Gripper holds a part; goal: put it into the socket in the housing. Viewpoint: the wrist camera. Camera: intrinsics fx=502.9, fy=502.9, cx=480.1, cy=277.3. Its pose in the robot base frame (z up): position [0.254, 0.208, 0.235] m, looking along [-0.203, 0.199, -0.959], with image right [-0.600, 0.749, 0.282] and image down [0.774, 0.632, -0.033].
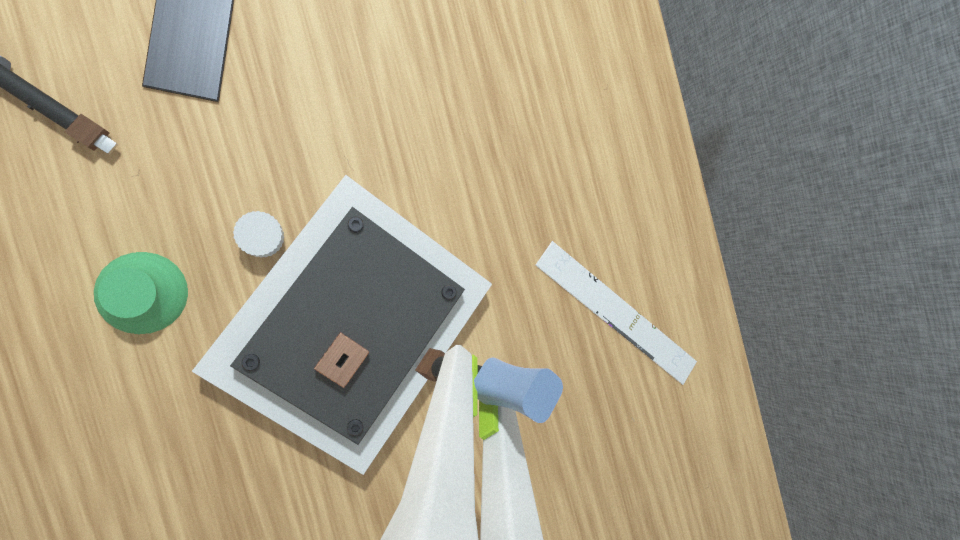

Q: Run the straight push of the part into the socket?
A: Not yet. Tilt the part's rear end 15 degrees to the left, pivoting on its tip. Shift the part 27.3 mm to the left and 1.7 mm toward the bottom of the picture. Then push it straight in.
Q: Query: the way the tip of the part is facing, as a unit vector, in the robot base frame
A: [0.16, -0.21, -0.96]
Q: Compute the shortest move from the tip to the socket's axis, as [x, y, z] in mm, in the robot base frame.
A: [18.4, -20.3, 0.0]
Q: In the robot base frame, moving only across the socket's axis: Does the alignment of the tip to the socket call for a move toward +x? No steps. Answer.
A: yes
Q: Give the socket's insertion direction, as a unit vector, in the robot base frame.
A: [0.00, 0.00, -1.00]
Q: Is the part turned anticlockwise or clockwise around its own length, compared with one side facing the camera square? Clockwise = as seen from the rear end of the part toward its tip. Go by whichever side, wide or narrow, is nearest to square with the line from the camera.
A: clockwise
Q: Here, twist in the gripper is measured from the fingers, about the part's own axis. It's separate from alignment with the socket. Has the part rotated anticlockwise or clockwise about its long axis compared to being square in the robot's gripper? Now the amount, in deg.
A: 0 degrees
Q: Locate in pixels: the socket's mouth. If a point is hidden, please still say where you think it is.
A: x=342, y=360
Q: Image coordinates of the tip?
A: x=421, y=361
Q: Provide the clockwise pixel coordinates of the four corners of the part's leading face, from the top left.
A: x=422, y=354, x=426, y=357, x=419, y=368, x=415, y=365
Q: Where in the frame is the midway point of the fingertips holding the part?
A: x=478, y=367
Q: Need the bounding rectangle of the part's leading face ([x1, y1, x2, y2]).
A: [415, 354, 426, 368]
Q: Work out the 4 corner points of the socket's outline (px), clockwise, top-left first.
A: x=343, y=352, x=349, y=356, x=340, y=368, x=335, y=364
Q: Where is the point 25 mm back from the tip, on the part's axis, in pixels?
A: x=454, y=370
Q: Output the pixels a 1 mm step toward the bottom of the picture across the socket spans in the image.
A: 2.5
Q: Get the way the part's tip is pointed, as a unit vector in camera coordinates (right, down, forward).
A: [-0.53, 0.02, 0.85]
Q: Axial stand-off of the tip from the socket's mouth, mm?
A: Hard to tell when looking along the axis: about 9 to 31 mm. A side view would help.
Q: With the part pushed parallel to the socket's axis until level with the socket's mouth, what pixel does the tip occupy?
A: x=411, y=353
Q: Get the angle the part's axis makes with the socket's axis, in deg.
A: 15
